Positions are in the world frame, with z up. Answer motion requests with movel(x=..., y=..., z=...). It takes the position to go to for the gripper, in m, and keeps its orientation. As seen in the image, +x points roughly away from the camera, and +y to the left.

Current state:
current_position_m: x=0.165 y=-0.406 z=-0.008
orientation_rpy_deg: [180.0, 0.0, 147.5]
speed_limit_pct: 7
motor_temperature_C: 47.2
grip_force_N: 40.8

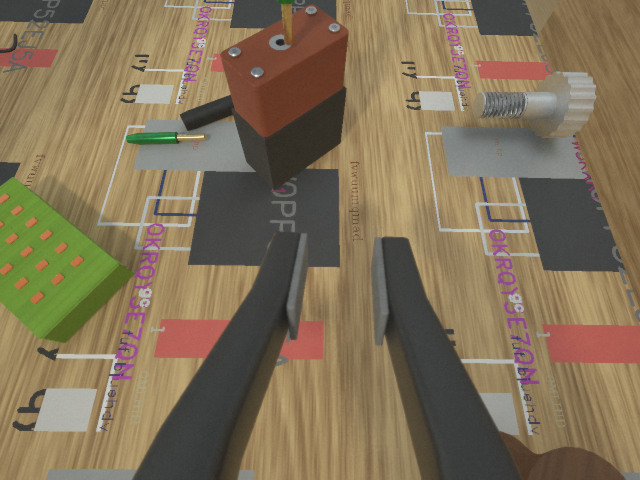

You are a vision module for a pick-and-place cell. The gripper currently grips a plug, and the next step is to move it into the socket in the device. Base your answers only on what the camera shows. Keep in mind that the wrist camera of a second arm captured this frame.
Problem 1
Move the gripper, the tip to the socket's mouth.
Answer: movel(x=0.169, y=-0.402, z=-0.010)
